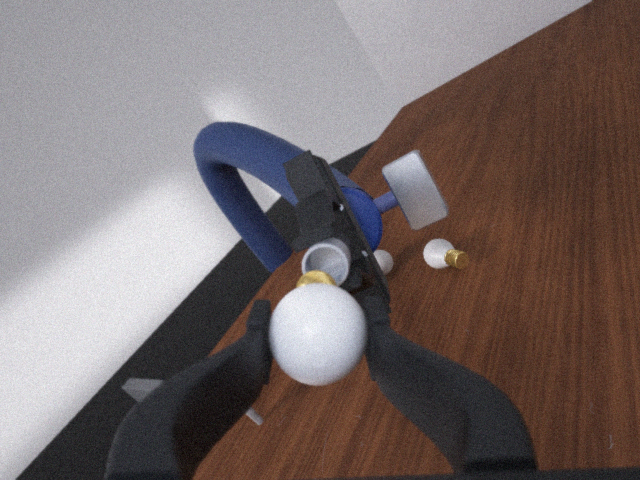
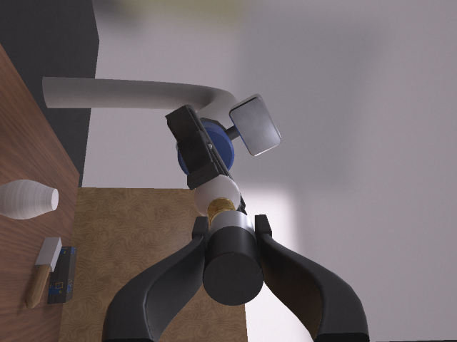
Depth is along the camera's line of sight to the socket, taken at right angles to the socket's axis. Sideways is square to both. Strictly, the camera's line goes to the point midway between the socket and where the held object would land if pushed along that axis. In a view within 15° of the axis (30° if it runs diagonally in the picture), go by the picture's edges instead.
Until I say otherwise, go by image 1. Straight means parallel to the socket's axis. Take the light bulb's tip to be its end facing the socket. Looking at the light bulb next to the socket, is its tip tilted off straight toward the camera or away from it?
Its tip is tilted off toward the camera.
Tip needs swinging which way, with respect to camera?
Away from the camera.
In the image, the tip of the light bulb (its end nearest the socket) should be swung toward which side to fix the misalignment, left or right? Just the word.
right
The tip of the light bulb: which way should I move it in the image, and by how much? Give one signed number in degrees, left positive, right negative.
-10°
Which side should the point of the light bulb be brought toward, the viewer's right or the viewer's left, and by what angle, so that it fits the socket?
The viewer's right, 10°
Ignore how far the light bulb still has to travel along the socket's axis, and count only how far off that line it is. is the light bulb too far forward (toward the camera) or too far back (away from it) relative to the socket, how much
too far back, 5.2 mm
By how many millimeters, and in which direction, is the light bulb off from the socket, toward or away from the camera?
5.2 mm away from the camera
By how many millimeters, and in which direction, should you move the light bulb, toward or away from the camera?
5.2 mm toward the camera
